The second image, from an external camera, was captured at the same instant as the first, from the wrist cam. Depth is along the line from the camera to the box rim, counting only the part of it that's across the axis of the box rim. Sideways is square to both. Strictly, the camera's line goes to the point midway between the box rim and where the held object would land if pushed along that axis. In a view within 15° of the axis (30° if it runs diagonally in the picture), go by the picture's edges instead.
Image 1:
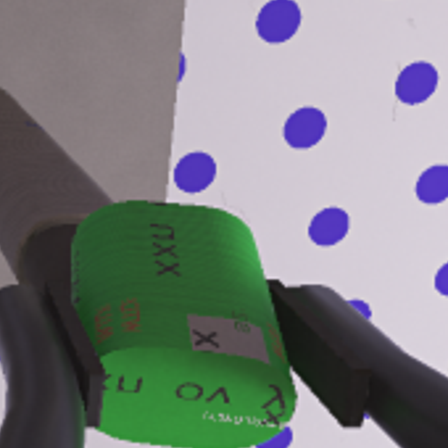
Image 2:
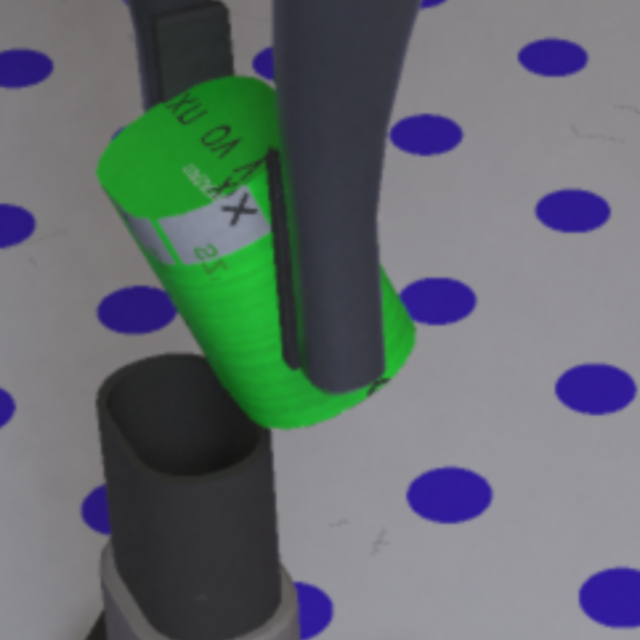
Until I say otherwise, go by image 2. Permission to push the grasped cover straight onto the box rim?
No. Tilt the grasped cover's rear end 23° to the right and 7° toward the viewer, pivoting on its leading end. Move the grasped cover 13.2 mm to the left and 2.6 mm toward the viewer. Then slide it straight on.
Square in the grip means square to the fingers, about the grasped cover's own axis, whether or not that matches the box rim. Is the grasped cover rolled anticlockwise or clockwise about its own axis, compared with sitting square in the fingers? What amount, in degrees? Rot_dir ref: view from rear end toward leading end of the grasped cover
Anticlockwise, 2°
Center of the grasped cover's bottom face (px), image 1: x=160, y=250
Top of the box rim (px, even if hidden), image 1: x=125, y=320
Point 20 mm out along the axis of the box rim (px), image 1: x=182, y=397
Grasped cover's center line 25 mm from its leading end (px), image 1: x=181, y=397
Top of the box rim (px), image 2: x=183, y=417
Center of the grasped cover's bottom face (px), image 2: x=318, y=354
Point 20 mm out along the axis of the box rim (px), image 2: x=168, y=250
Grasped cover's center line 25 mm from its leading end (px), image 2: x=199, y=149
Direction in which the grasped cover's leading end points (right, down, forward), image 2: [0.36, 0.75, 0.56]
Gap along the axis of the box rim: 4.5 mm
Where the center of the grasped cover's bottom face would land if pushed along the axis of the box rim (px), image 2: x=319, y=391
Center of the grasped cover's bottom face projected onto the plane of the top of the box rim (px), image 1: x=148, y=237
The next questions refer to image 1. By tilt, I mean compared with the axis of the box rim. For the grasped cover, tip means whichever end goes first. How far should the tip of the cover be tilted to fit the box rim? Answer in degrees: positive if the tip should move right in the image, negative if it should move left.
-23°
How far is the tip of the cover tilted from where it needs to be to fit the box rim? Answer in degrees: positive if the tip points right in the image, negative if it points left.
+23°
